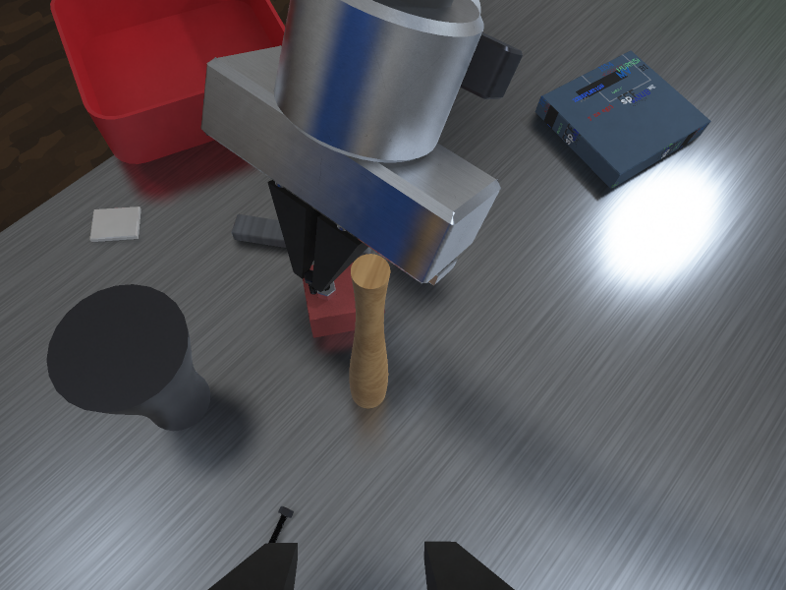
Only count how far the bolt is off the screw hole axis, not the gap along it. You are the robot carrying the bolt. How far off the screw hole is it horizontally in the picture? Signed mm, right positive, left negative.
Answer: -6.6 mm
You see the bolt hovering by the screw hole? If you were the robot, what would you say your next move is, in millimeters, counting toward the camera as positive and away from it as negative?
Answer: -3.8 mm
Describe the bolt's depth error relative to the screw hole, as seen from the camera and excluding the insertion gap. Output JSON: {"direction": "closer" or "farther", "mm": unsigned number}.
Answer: {"direction": "closer", "mm": 3.8}
